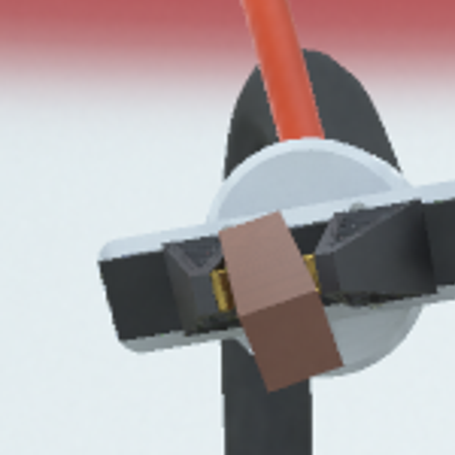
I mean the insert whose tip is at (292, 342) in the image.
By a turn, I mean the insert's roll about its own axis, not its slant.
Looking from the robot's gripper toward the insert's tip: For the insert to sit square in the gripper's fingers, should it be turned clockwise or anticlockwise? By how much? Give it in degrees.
6° anticlockwise
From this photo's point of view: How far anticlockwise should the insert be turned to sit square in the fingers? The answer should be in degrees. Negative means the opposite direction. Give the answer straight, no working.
-6
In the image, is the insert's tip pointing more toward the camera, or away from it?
Toward
